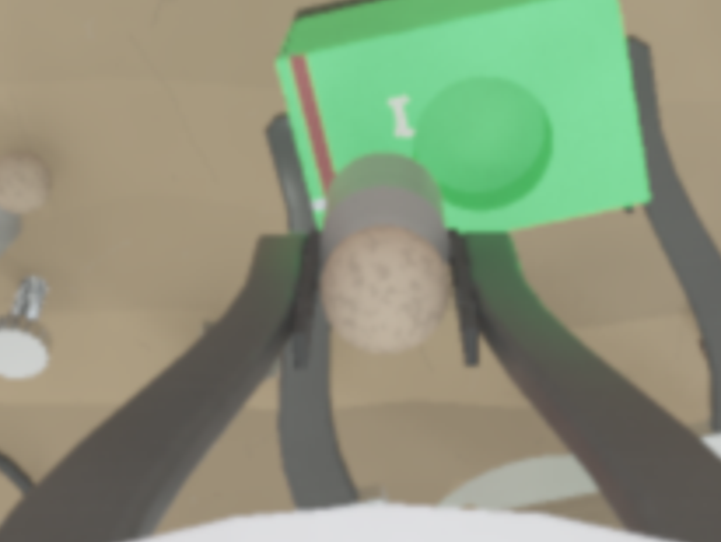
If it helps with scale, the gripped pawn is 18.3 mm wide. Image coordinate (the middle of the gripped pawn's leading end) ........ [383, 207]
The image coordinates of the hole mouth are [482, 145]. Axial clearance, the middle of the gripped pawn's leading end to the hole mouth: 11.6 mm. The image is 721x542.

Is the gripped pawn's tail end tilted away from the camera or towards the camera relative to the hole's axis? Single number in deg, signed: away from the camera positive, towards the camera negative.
0
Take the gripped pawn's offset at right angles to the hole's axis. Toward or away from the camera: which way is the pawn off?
Away from the camera
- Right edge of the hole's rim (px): [553, 133]
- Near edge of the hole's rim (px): [473, 77]
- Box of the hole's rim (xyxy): [412, 76, 553, 211]
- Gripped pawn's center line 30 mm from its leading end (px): [384, 284]
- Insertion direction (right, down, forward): [0.01, -0.32, 0.95]
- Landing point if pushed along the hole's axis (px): [383, 183]
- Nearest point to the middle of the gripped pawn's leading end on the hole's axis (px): [489, 166]
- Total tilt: 0 deg
